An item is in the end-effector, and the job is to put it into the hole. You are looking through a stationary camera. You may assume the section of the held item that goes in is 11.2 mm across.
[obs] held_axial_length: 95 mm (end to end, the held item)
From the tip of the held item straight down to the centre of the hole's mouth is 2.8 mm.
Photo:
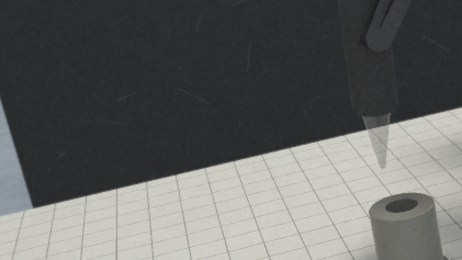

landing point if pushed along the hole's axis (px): (383, 174)
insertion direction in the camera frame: [0.15, 0.94, 0.32]
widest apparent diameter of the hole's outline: 33 px
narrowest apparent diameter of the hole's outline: 13 px
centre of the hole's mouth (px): (401, 205)
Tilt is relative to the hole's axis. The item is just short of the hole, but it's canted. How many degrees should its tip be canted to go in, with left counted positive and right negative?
-3°
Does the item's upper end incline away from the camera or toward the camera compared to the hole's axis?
toward
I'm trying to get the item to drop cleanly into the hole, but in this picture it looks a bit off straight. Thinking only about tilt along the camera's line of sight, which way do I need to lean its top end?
Away from the camera
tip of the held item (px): (382, 167)
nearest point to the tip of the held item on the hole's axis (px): (400, 198)
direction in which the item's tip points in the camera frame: [0.09, 0.92, 0.37]
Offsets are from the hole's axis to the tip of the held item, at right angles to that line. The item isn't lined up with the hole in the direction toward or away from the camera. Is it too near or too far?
Too far
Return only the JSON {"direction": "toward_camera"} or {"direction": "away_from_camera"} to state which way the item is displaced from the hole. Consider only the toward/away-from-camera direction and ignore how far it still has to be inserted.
{"direction": "away_from_camera"}
